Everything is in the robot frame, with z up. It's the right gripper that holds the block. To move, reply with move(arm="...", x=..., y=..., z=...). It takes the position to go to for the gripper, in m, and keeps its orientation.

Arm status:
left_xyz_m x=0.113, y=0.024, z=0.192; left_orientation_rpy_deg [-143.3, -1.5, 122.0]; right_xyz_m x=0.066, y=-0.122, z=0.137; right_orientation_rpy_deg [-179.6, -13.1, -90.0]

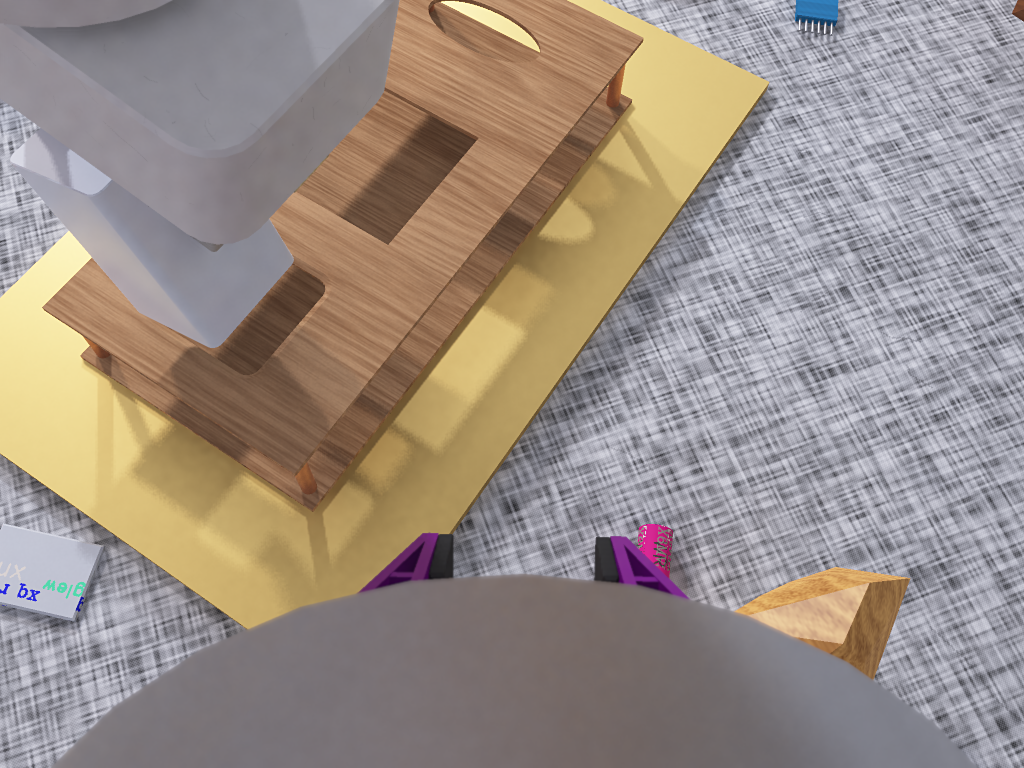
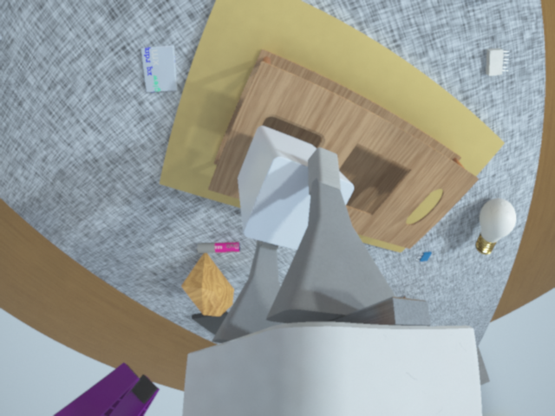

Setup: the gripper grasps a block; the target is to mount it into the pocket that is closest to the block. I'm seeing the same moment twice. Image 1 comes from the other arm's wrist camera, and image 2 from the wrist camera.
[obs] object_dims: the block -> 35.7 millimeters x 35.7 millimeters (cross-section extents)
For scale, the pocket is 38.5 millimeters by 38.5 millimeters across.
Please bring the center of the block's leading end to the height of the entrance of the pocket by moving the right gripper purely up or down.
move(arm="right", x=0.066, y=-0.122, z=0.121)
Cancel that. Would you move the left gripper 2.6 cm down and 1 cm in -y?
move(arm="left", x=0.113, y=0.014, z=0.166)
